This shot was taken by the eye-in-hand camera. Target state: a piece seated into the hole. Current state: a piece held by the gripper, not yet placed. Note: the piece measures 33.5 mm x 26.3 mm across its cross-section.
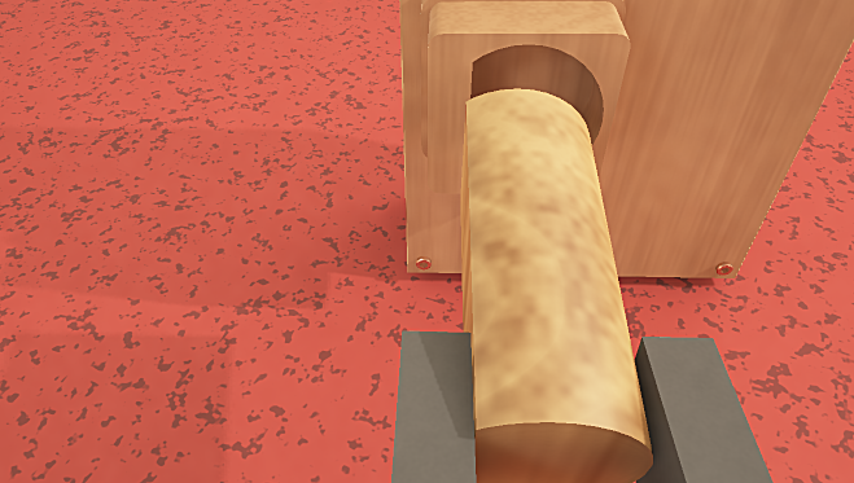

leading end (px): [508, 153]
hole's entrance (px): [519, 122]
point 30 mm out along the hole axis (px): [531, 207]
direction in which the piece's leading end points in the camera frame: [0.04, -0.80, 0.59]
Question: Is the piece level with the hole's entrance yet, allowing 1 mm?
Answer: no
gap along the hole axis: 13.9 mm
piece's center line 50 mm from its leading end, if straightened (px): [528, 341]
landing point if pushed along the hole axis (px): [504, 117]
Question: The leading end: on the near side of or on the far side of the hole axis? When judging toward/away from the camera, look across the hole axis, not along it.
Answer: near side
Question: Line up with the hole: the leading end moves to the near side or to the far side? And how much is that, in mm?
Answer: far side, 1.8 mm
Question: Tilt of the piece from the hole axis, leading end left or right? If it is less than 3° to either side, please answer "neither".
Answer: neither
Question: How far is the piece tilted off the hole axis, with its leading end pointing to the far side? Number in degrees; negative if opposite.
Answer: -8
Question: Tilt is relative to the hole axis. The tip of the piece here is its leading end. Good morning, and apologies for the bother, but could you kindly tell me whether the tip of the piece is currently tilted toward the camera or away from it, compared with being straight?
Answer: Toward
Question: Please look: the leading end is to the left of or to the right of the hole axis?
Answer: left
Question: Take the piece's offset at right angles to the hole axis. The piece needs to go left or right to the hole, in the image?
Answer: Right
